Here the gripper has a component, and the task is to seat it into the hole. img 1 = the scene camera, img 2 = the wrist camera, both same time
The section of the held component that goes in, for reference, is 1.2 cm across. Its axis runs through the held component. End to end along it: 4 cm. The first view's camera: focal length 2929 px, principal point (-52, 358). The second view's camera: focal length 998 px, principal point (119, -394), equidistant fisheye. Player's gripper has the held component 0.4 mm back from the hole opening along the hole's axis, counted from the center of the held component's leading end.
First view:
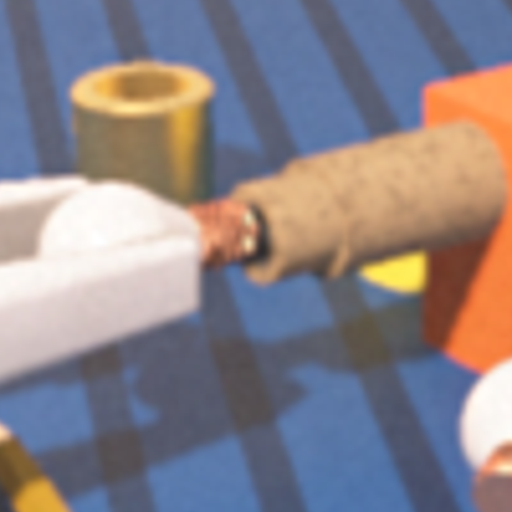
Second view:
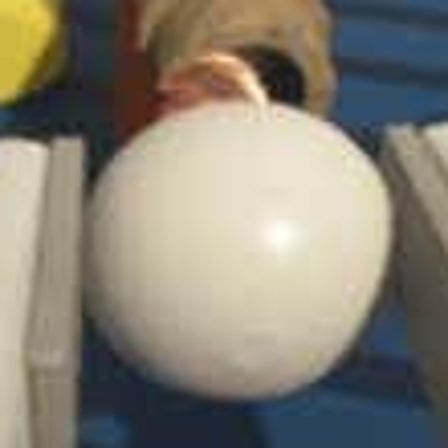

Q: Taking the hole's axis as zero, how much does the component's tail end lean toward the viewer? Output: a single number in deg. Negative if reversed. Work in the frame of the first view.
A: +1
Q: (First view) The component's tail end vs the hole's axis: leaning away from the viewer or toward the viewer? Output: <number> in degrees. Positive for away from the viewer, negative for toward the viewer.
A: -1
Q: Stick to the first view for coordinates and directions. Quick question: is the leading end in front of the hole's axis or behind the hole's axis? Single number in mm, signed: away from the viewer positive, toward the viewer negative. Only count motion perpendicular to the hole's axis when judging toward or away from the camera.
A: +3.7
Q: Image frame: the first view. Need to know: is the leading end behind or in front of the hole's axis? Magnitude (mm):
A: behind, 3.7 mm
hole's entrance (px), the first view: (253, 235)
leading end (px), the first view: (239, 230)
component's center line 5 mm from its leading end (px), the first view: (216, 235)
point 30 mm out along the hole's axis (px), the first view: (111, 272)
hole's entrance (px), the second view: (248, 95)
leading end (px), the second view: (210, 100)
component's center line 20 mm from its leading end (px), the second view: (229, 204)
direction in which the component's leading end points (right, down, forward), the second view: [0.00, 0.00, 1.00]
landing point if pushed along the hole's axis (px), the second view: (210, 99)
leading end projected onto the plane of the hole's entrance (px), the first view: (240, 230)
